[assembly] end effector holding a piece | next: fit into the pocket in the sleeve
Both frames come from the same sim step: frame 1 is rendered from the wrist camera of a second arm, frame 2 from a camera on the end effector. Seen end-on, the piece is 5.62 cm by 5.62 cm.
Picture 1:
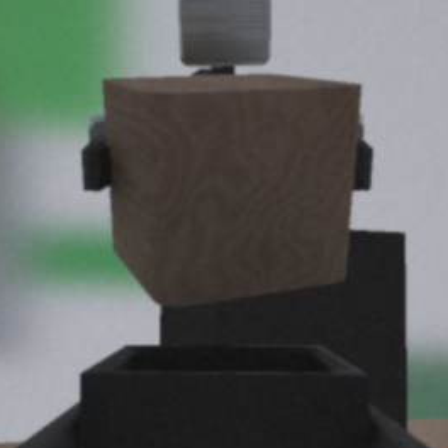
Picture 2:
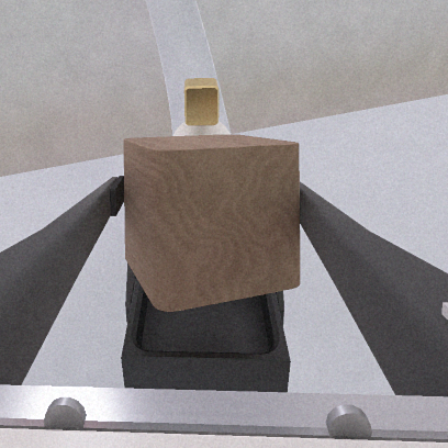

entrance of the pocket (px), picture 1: [223, 356]
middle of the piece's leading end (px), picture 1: [221, 261]
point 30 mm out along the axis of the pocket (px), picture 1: [223, 249]
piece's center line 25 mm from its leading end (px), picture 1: [222, 179]
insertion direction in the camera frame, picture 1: [0.00, 1.00, 0.01]
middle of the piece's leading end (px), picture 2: [205, 268]
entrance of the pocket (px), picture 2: [204, 291]
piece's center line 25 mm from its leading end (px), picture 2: [204, 206]
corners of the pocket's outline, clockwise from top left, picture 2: [149, 247], [258, 248], [277, 350], [133, 346]
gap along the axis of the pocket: 27.1 mm
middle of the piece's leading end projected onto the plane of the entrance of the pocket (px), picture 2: [205, 317]
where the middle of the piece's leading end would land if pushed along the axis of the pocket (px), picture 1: [221, 351]

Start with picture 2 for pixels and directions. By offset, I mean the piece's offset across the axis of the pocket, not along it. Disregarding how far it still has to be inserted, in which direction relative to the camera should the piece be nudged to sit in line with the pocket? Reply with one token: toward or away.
away

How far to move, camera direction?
14.2 mm away from the camera.

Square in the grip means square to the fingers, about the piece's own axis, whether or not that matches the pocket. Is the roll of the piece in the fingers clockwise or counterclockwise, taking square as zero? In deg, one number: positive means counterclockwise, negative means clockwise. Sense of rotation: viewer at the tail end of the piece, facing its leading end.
22.6

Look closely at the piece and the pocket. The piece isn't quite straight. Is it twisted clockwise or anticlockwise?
anticlockwise

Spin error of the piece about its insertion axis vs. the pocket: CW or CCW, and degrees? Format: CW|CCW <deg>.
CCW 22.6

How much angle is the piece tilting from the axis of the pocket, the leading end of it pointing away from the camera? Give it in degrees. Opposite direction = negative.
-21.8

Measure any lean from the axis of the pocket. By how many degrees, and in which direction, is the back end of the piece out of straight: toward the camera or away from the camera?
21.8°, away from the camera

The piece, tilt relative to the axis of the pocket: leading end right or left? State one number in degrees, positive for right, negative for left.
0.3

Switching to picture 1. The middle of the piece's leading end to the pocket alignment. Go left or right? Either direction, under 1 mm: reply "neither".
neither

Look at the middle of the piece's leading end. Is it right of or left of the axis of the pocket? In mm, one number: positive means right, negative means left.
-0.5
